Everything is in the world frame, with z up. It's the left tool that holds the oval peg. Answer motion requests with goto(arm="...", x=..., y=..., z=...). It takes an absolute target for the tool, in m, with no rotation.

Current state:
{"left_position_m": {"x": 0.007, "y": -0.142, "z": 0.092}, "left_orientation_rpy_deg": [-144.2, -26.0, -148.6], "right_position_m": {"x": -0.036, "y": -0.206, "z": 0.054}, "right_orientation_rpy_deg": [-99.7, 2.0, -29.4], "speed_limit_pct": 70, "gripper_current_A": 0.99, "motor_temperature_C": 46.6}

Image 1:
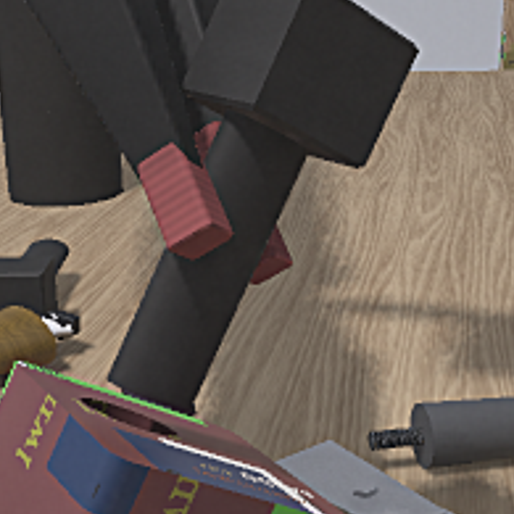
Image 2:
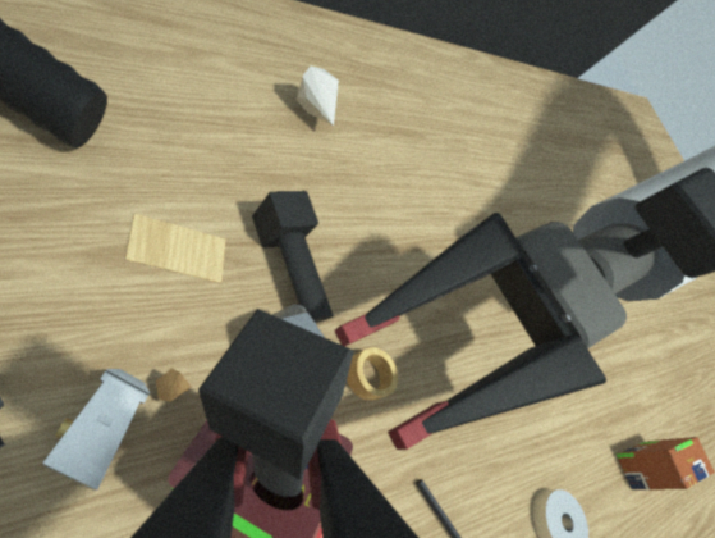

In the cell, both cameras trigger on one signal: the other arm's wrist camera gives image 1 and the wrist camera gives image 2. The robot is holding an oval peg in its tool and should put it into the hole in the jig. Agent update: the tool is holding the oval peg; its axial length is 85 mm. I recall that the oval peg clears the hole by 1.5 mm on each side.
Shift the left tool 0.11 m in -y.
goto(arm="left", x=0.007, y=-0.252, z=0.092)
